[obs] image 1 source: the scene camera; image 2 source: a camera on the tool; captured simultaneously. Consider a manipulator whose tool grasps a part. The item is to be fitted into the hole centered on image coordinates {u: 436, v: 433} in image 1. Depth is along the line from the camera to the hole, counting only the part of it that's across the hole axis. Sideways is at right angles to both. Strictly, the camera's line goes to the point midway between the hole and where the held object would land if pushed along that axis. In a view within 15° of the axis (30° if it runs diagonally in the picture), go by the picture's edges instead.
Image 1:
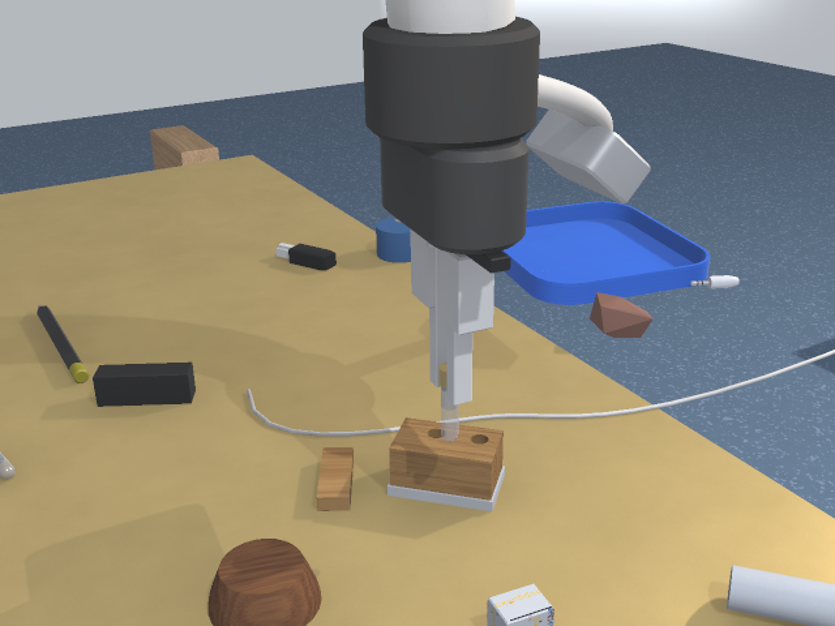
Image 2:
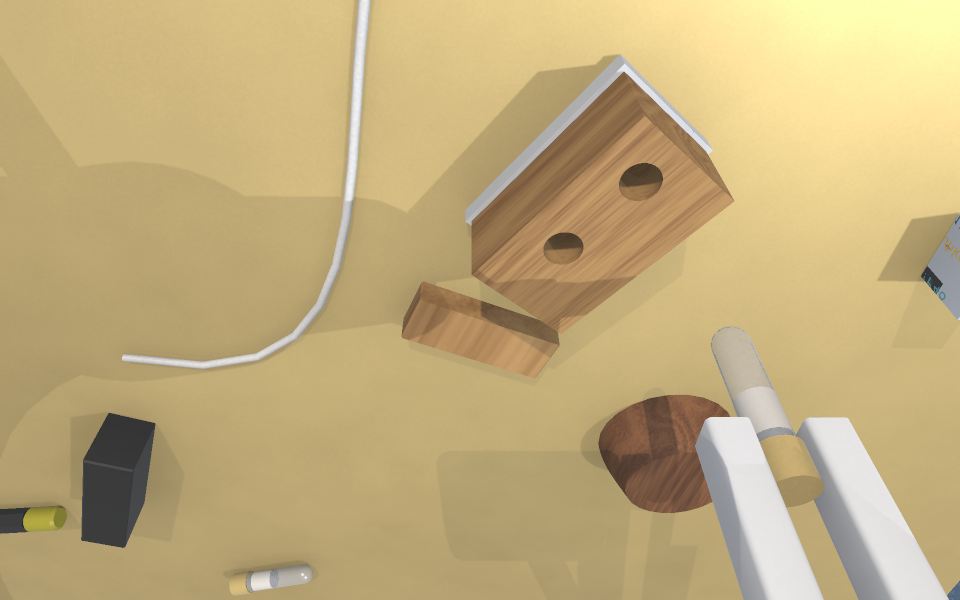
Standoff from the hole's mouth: 18 mm
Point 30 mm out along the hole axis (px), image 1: (435, 382)
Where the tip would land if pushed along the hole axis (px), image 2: (703, 280)
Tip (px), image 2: (725, 332)
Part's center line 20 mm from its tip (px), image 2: (756, 403)
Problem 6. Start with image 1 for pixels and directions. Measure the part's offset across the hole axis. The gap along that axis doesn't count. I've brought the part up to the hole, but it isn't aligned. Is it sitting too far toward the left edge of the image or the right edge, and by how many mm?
The right edge, 7 mm
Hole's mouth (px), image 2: (563, 248)
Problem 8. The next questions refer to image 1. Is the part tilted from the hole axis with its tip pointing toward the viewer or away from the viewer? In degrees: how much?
0.0 degrees
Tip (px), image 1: (449, 440)
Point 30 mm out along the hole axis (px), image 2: (579, 341)
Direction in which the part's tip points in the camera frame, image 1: [0.01, 0.91, 0.42]
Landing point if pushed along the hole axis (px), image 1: (449, 472)
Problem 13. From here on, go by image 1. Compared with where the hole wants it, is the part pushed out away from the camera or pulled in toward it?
Pulled in
